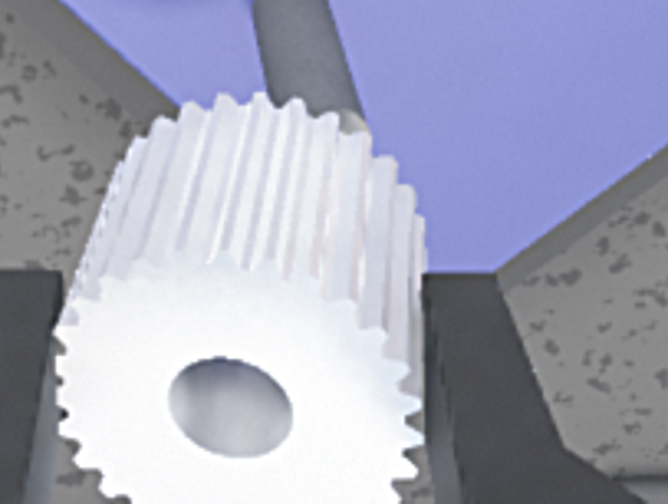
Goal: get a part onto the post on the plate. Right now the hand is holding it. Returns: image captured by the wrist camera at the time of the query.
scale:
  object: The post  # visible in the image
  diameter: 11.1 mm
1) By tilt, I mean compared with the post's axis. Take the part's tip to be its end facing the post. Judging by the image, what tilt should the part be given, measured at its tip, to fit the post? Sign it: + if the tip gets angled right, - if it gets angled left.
-14.0°
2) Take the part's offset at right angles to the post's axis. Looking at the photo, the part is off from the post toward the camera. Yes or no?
Yes
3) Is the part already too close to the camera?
Yes
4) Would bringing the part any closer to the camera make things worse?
Yes
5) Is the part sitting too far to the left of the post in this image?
Yes
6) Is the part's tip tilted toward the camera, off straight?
No.
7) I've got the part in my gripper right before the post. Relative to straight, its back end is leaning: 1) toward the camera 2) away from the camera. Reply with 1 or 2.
1
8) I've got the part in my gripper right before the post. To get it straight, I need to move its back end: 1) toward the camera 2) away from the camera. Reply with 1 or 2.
2
